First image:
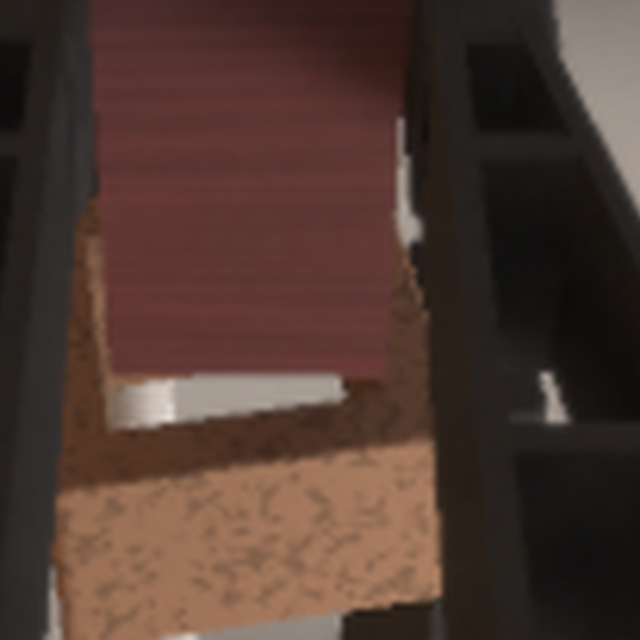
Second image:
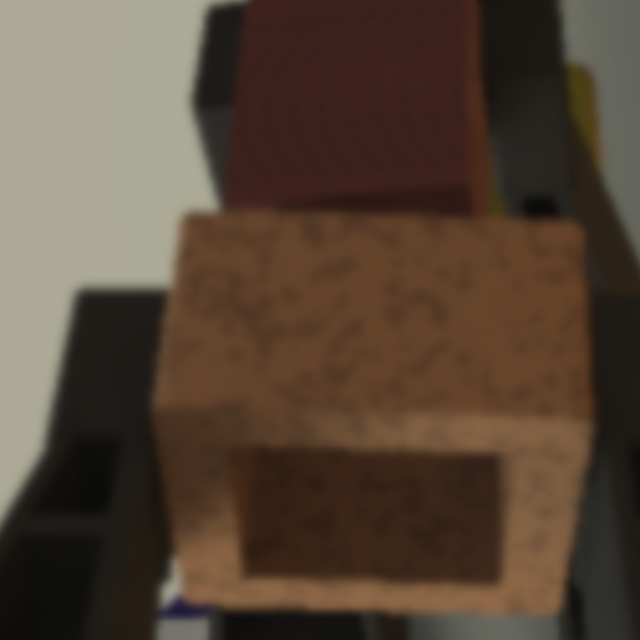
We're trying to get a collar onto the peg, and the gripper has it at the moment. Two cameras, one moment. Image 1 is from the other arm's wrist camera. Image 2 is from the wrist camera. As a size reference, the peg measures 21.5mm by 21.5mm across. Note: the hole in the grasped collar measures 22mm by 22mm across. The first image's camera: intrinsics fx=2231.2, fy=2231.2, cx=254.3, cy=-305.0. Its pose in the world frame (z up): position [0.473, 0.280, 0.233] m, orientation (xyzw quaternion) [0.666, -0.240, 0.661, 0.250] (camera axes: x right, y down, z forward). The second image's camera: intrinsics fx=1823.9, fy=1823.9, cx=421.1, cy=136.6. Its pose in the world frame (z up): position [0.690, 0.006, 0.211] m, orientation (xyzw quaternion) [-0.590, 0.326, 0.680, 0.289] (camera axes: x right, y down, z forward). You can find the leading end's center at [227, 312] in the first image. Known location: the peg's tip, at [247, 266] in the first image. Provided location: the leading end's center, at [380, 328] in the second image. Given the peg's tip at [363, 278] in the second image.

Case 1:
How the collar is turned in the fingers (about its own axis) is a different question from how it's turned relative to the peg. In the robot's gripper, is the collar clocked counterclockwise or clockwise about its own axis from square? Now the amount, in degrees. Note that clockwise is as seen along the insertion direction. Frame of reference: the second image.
0°

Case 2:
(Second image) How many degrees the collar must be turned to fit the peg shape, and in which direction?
9° counterclockwise

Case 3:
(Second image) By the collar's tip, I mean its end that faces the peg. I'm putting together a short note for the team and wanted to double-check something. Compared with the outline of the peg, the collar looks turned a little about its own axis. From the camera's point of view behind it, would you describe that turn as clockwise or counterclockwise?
Clockwise

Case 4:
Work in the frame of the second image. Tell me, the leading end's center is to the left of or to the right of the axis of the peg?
right

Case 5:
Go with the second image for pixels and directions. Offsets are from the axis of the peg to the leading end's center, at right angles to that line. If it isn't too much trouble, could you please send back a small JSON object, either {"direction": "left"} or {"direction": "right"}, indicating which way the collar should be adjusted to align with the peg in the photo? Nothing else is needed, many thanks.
{"direction": "left"}

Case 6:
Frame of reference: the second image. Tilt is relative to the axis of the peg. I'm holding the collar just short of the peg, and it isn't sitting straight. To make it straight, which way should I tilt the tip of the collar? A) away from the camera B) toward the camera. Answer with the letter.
A

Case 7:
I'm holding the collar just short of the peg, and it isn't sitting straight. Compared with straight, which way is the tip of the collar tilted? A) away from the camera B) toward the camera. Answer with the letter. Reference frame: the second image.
B
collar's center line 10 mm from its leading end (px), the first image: [231, 398]
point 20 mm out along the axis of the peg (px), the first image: [247, 418]
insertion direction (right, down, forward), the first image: [0.01, -0.81, -0.59]
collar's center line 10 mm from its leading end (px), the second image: [375, 428]
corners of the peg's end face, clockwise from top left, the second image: [221, 205], [470, 183], [495, 347], [267, 365]
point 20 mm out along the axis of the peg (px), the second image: [357, 459]
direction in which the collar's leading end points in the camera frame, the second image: [0.02, -0.76, 0.65]
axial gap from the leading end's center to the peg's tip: 6.6 mm
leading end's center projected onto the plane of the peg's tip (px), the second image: [381, 272]
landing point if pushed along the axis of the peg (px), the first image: [227, 260]

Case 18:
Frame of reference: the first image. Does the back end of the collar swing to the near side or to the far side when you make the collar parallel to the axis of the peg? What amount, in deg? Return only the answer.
7° to the far side
